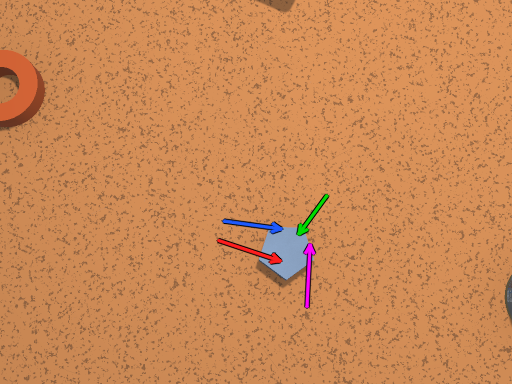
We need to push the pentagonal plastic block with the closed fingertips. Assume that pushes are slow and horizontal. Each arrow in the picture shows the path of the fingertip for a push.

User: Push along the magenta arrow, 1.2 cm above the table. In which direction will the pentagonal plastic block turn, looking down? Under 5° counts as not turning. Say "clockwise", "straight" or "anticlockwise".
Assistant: anticlockwise
